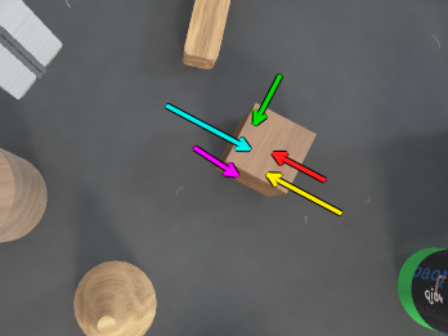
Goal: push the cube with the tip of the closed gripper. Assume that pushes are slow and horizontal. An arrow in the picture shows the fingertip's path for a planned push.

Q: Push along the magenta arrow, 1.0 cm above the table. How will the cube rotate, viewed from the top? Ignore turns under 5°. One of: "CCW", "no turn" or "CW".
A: CCW
